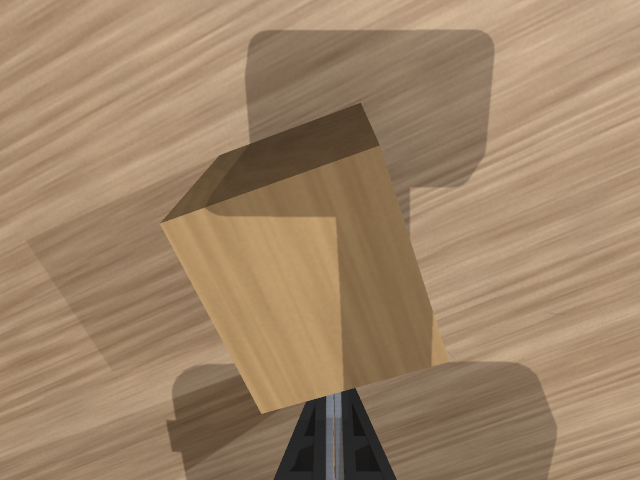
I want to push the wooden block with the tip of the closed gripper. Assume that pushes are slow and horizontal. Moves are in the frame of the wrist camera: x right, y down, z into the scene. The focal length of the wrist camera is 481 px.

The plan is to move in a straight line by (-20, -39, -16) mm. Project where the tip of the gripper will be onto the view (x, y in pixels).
(250, 264)

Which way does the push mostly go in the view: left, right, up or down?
up

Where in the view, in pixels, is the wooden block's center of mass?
(316, 242)

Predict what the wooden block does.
It slides, and turns clockwise by about 35° (seen from above).
